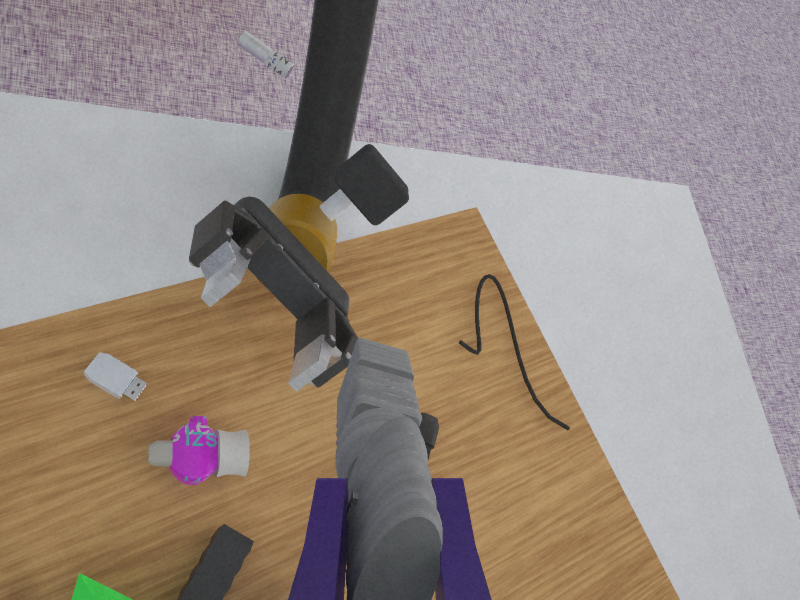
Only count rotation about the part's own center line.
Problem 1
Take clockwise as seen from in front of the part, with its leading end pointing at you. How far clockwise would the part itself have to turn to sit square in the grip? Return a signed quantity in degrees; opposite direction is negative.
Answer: 18

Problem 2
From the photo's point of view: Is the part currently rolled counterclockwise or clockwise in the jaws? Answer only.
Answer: Clockwise

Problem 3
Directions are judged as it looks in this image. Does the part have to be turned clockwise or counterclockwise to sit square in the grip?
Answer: Counterclockwise
